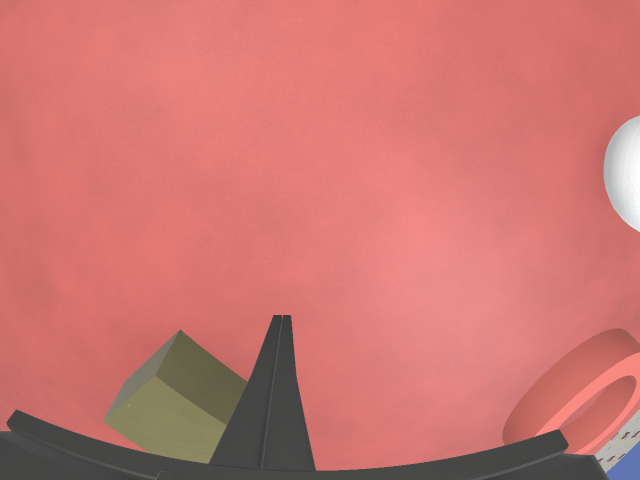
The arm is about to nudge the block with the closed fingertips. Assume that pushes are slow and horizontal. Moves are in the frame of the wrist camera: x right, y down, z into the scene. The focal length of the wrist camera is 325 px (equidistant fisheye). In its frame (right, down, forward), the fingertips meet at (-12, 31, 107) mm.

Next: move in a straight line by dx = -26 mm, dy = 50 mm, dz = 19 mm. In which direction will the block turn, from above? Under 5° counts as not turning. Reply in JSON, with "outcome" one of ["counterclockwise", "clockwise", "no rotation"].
{"outcome": "clockwise"}

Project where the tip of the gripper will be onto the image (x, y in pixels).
(233, 423)

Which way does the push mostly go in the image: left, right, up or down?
down
